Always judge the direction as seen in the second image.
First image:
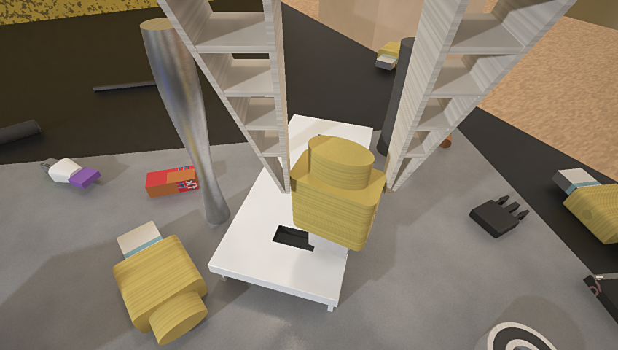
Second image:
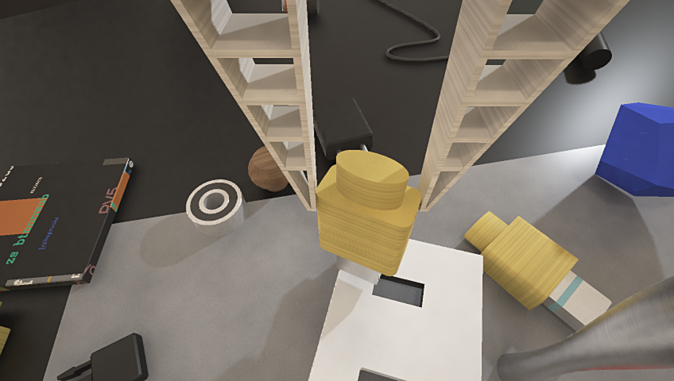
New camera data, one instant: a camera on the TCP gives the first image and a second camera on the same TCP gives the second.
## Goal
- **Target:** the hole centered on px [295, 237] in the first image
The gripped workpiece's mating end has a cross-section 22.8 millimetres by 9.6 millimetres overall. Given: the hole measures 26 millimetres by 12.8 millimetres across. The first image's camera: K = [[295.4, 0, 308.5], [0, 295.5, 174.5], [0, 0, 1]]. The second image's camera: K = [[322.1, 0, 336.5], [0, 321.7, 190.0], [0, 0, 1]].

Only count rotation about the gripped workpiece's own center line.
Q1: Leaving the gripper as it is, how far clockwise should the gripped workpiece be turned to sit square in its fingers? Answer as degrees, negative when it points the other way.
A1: -25
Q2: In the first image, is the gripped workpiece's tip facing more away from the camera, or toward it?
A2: away
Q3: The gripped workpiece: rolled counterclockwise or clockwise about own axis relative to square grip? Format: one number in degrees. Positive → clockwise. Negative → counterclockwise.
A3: 25
